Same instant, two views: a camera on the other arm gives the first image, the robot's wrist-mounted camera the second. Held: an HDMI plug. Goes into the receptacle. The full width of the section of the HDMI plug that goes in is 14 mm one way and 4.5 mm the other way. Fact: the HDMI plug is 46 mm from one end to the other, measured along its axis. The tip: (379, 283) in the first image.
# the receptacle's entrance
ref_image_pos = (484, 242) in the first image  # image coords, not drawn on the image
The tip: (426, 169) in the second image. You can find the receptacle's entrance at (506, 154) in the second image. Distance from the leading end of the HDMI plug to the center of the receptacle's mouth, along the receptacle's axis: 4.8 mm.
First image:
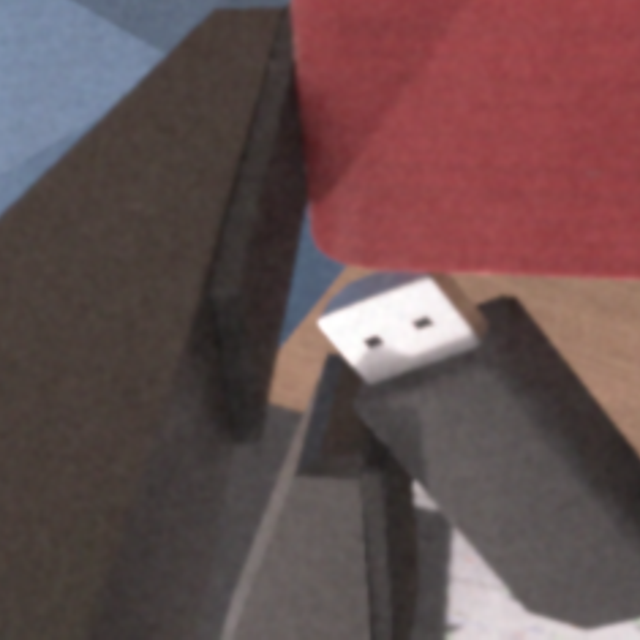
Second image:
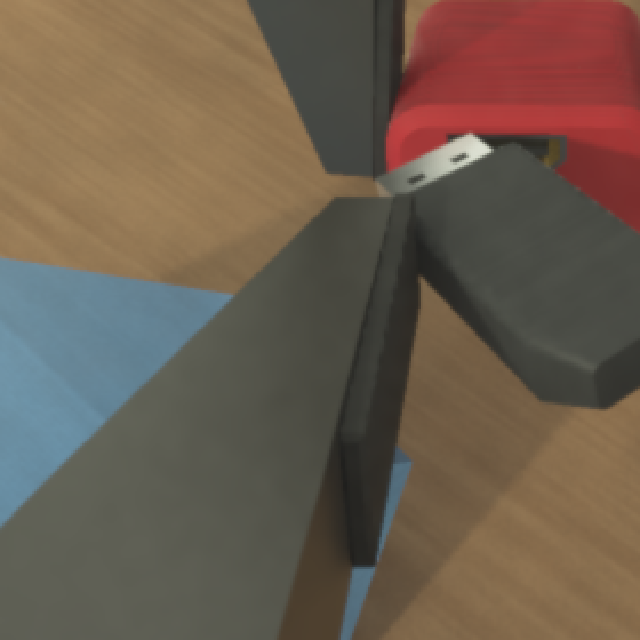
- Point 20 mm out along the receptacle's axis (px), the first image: (488, 401)
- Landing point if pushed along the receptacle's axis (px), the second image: (430, 149)
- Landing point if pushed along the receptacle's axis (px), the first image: (376, 243)
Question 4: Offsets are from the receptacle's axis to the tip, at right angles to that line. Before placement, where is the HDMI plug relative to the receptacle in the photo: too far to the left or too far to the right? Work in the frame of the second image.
It's too far to the left.
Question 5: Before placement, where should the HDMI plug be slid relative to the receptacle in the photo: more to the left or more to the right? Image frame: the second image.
It should be slid more to the right.
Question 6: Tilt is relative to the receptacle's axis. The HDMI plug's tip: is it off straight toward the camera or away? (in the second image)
Away, by 9°.
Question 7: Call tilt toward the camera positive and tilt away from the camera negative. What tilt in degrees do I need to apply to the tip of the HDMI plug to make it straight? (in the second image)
+9°
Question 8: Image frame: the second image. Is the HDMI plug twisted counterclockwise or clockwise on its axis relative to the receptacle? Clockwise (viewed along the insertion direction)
Counterclockwise
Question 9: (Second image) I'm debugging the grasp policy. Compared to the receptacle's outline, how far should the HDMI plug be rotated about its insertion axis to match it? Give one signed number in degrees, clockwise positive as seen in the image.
10°
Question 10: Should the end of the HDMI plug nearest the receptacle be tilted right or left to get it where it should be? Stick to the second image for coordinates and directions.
right
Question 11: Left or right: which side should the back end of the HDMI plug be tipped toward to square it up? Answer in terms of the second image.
Left
